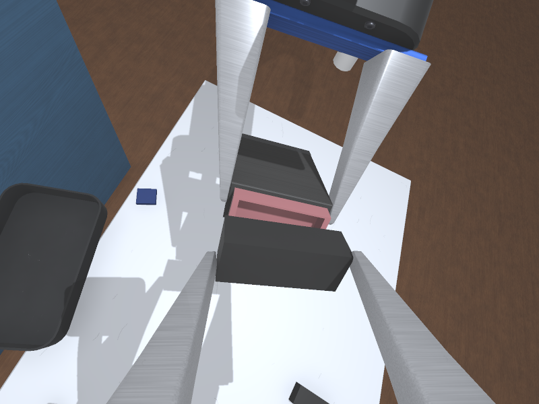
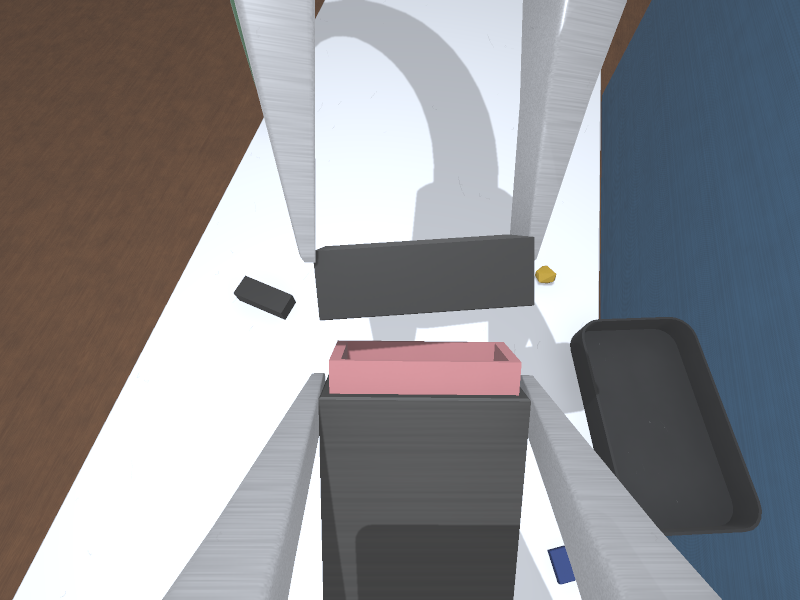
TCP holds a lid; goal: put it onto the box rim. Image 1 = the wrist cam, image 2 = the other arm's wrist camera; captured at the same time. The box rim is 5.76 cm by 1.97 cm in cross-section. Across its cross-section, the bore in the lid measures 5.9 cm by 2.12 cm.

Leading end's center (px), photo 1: (279, 241)
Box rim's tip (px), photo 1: (278, 221)
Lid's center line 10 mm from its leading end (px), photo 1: (282, 254)
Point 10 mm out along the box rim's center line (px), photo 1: (280, 232)
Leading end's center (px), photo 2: (423, 304)
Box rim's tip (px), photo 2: (423, 350)
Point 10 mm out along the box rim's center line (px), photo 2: (424, 320)
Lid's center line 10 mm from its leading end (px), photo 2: (422, 273)
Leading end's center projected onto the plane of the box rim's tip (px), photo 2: (422, 348)
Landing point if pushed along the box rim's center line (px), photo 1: (277, 225)

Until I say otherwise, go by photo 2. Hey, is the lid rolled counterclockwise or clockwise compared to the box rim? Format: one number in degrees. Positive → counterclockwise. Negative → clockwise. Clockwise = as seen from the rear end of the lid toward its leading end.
1

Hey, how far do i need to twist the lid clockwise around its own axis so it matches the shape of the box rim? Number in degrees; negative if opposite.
1

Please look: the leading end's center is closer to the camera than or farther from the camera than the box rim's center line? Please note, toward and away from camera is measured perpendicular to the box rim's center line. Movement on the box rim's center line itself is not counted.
Farther

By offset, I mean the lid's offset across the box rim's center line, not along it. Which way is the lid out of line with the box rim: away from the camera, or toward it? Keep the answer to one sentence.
It is out of line away from the camera.

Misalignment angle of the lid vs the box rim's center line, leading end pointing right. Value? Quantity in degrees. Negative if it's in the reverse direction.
5

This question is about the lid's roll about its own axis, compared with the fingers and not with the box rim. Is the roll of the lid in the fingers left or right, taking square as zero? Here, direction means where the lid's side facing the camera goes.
Left

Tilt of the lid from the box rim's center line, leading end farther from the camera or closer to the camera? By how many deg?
0°

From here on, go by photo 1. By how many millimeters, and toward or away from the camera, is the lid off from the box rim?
2 mm away from the camera.
